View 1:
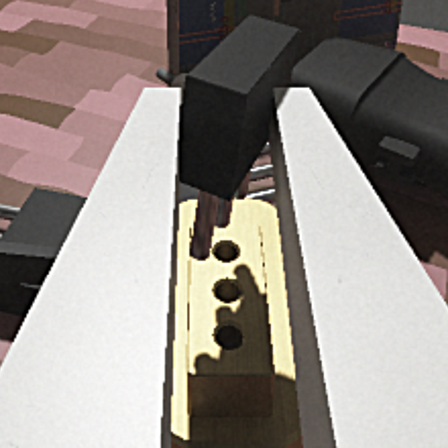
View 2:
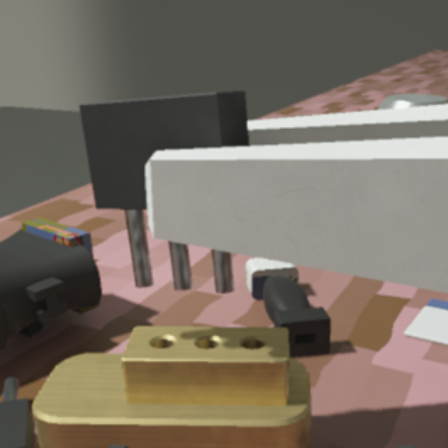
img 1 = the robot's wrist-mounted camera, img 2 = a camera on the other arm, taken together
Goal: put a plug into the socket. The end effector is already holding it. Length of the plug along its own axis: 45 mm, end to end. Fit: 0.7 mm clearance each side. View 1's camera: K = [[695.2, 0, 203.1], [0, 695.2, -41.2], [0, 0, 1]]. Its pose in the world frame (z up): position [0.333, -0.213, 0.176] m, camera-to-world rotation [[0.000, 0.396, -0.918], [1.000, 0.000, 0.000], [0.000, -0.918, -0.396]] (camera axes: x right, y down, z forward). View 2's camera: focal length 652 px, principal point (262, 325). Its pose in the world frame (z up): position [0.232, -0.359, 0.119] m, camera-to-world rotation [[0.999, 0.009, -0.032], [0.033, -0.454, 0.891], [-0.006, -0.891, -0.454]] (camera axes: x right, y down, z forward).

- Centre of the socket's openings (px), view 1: (227, 290)
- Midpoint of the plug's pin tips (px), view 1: (220, 221)
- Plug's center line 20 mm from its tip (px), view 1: (231, 149)
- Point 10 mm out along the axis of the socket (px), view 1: (228, 259)
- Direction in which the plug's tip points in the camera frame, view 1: [-0.13, 0.94, 0.32]
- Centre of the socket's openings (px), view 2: (207, 342)
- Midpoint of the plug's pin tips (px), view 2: (183, 288)
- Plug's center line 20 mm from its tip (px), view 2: (174, 208)
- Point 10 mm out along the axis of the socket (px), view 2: (206, 308)
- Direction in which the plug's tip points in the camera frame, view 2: [0.08, 0.94, 0.33]
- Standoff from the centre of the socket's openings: 16.4 mm
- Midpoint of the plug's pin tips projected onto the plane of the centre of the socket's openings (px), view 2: (187, 345)
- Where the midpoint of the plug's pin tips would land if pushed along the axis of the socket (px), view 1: (219, 272)
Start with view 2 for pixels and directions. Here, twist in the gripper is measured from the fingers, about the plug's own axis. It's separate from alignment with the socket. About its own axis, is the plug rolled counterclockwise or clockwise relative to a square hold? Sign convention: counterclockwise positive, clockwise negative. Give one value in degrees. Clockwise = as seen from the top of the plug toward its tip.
-23.5
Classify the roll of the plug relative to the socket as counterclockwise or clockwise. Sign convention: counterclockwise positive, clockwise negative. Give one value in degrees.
-23.7
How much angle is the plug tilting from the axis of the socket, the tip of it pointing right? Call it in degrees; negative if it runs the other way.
3.1
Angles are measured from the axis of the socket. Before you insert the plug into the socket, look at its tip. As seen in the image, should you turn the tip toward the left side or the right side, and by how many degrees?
The left side, 3.1 degrees
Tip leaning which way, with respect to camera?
Toward the camera.
